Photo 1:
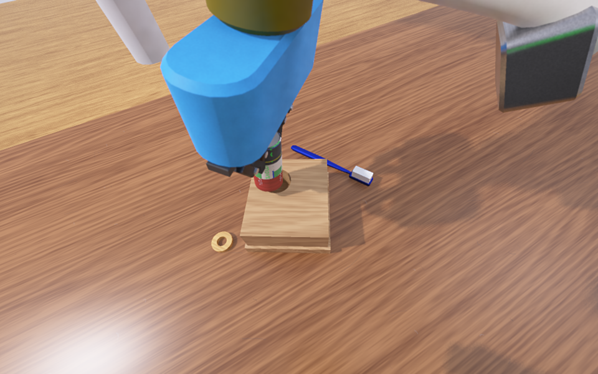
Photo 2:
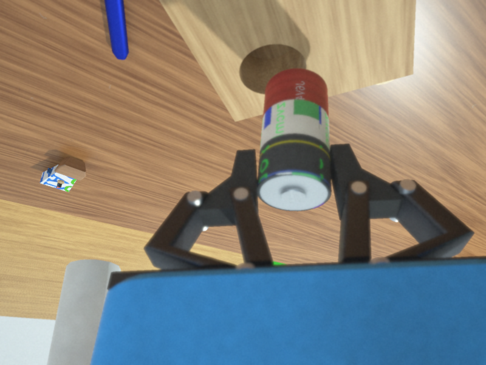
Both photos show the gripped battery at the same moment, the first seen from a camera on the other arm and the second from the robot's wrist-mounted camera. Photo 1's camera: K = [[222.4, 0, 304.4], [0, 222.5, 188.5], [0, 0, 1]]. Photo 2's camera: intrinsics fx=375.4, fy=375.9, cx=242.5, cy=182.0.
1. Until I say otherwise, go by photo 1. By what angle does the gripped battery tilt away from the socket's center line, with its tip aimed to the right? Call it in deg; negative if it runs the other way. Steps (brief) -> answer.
Tip at x=268, y=180
20 mm back along its center line: x=267, y=165
If it were straight, that would be at x=264, y=167
The difference has a component of 3.0 px to the right
At about 1.18 px/mm, that's 3.0 / 1.18 = 2.5 mm
Its back end leans asin(2.5 / 20) = 7° that way, so its tip points to the left
Answer: -7

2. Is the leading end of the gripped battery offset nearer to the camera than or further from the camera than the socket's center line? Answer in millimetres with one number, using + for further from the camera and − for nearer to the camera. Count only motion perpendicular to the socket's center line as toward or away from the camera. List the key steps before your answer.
Photo 1: tip at x=268, y=180, socket at x=276, y=180
Photo 2: tip at x=296, y=92, socket at x=272, y=71
Let g be the gap along the axis, d the offset away from photo 1's camera, and s the offset to the right in photo 1
s ≈ -7.0 mm
In photo 1 it looks 1.6 mm out along the axis: 0.59 g + 0.81 d + 0.02 s = 1.6
In photo 2 it looks 8.8 mm across the axis (right is positive): -0.85 d - 0.53 s = 8.8
Solving: g = 11.2 mm, d = -6.0 mm
Answer: -6.0

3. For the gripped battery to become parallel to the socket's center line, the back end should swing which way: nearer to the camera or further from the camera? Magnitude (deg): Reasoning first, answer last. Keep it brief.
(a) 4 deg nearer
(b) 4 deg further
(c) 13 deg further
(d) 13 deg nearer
Tip at x=268, y=180
20 mm back along its center line: x=267, y=165
If it were straight, that would be at x=264, y=167
The difference has a component of 1.2 px further from the camera
At about 0.9 px/mm, that's 1.2 / 0.9 = 1.3 mm
Its back end leans asin(1.3 / 20) = 4° that way, so its tip points nearer to the camera
Answer: a

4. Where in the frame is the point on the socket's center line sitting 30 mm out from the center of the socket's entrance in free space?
x=271, y=161

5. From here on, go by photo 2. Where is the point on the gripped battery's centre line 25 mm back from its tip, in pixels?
x=294, y=138

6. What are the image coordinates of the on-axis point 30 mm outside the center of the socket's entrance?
x=278, y=126

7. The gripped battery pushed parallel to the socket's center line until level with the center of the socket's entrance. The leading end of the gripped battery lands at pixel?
x=293, y=73

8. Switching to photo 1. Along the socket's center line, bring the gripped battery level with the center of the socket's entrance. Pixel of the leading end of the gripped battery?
x=271, y=187

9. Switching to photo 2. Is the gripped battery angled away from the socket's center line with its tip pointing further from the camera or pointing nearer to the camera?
further

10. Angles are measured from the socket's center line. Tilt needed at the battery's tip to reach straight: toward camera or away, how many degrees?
Toward, 5°
